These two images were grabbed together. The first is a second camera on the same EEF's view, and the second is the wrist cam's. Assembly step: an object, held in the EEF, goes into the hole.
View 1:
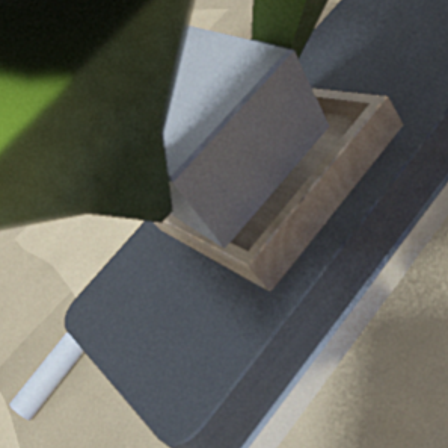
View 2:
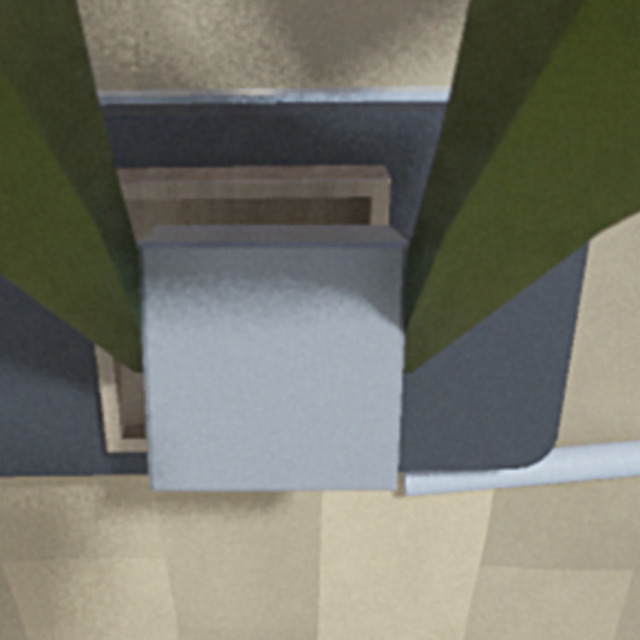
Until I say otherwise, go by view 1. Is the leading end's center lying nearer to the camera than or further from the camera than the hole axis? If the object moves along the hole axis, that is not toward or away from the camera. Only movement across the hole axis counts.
nearer

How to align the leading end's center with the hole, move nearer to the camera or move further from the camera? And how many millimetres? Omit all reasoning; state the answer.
2.4 mm further

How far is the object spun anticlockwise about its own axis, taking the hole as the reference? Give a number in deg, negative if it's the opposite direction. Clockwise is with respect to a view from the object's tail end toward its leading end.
-1

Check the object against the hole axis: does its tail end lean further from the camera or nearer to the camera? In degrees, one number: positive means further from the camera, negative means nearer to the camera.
-10

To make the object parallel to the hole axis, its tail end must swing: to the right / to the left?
left

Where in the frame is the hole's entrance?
(251, 157)

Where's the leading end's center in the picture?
(226, 162)

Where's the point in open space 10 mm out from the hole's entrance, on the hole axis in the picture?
(230, 130)

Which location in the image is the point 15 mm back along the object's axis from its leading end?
(199, 121)

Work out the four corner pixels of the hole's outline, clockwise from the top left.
(254, 88), (370, 103), (248, 251), (152, 203)

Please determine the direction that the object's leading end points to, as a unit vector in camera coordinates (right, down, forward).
[0.44, 0.60, 0.66]

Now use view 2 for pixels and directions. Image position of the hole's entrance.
(238, 326)

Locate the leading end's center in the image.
(273, 335)

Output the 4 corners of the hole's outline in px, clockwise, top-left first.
(95, 200), (372, 196), (361, 436), (121, 439)

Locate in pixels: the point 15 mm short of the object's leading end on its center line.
(273, 357)

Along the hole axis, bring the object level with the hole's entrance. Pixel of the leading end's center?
(272, 324)

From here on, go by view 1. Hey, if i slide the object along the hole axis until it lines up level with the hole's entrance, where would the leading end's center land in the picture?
(237, 175)

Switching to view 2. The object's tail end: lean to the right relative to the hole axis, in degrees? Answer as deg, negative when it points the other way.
-1
